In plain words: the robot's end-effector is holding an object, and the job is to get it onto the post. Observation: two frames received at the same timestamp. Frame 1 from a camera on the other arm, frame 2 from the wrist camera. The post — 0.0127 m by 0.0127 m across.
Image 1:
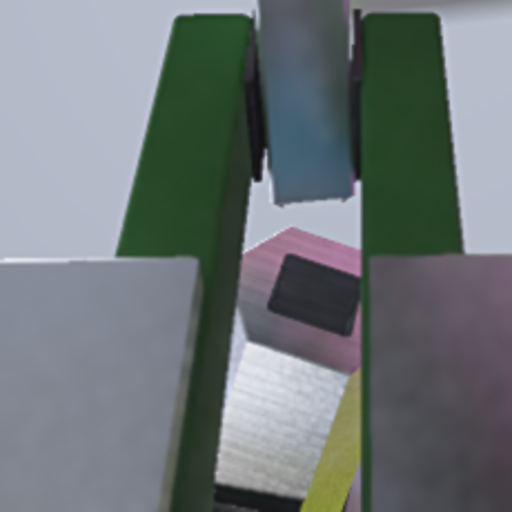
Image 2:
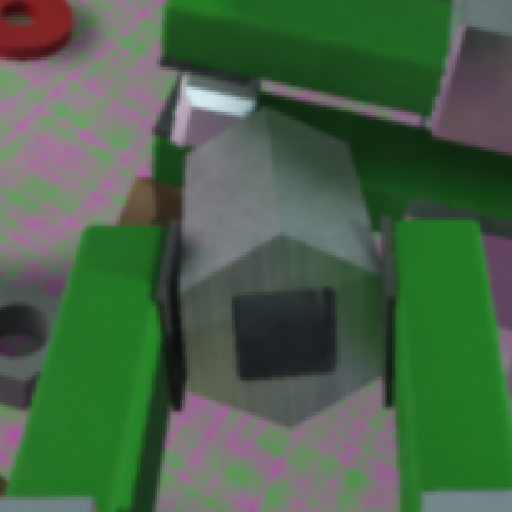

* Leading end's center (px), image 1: [317, 293]
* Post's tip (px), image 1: [311, 182]
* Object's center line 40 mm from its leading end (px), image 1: [255, 480]
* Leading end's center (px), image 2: [269, 190]
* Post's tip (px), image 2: [212, 130]
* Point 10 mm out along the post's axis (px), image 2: [206, 169]
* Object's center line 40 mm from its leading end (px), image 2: [285, 329]
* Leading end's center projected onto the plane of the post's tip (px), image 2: [273, 141]
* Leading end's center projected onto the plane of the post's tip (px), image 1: [313, 231]
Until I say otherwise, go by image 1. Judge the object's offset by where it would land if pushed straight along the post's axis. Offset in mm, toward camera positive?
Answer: 11 mm
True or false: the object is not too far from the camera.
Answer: True
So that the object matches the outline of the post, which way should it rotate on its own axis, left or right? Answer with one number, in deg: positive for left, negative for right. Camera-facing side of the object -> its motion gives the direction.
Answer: -16
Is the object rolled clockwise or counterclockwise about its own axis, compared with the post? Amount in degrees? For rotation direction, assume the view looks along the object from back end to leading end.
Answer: Counterclockwise, 16°
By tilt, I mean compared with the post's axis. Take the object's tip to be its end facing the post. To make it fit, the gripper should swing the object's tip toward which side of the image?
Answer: Left
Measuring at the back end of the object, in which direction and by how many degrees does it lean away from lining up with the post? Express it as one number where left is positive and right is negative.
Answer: +17°
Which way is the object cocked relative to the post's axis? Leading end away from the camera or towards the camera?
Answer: Away
